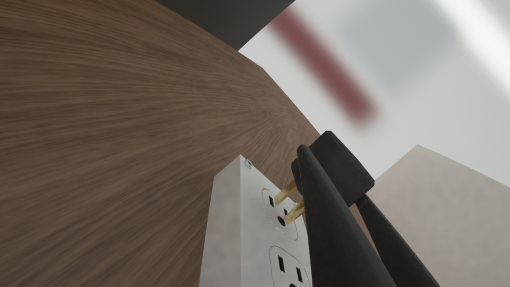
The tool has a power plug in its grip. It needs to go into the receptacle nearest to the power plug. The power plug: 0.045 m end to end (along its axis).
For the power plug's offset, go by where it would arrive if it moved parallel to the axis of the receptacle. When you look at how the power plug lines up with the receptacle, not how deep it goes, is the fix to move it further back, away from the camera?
Yes
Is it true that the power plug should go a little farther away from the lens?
Yes
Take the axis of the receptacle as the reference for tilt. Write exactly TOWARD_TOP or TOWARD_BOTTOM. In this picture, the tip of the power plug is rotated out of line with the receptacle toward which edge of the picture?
TOWARD_BOTTOM
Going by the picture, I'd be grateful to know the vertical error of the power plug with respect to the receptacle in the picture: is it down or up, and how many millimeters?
Down, 1.5 mm
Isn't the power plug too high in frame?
No
